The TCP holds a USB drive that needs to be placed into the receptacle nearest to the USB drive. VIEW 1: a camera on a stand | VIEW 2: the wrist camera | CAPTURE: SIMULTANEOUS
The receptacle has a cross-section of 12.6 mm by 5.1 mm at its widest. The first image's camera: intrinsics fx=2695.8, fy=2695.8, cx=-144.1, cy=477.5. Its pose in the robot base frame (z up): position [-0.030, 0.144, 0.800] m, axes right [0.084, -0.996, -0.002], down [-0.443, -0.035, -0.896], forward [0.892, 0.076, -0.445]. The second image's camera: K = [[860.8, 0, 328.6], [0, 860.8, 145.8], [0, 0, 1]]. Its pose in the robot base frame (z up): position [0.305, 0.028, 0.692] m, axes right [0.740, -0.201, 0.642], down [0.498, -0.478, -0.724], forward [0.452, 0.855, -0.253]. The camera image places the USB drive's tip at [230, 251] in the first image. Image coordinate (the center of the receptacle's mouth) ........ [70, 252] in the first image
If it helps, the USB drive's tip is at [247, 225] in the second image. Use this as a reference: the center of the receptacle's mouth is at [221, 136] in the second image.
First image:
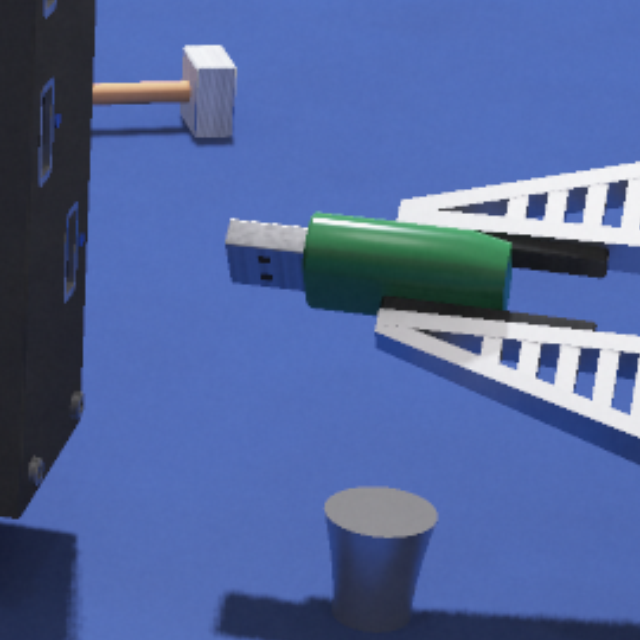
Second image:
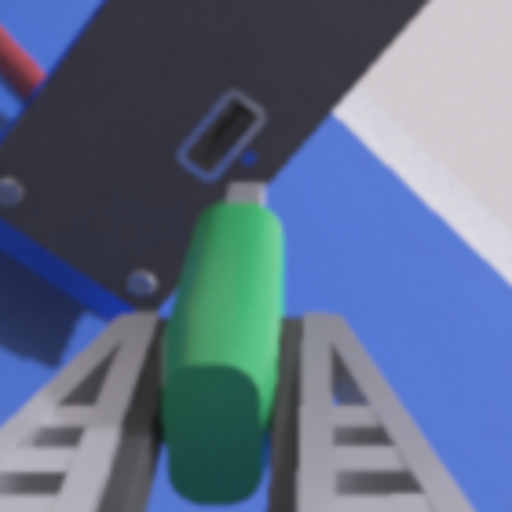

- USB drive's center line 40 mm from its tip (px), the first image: [500, 282]
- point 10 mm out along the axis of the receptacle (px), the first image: [135, 259]
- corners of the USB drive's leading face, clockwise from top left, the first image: [230, 218], [236, 257], [231, 283], [224, 244]
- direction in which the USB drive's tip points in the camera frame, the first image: [-0.95, -0.14, 0.29]
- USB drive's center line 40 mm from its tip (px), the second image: [214, 429]
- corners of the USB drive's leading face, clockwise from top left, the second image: [228, 182], [264, 182], [266, 267], [231, 267]
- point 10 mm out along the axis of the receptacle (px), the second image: [214, 160]
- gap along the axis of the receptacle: 0.0230 m
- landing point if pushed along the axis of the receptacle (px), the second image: [258, 160]
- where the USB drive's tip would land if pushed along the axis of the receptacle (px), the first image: [82, 233]

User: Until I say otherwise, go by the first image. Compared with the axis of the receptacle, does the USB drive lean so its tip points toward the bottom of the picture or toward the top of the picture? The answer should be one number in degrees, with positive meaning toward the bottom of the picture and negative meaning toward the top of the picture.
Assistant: 0

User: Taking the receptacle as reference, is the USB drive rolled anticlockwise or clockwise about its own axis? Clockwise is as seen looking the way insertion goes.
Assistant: anticlockwise

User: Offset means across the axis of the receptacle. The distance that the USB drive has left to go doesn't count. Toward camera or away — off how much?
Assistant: 6.1 mm away from the camera.

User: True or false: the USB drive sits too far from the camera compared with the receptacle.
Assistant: True
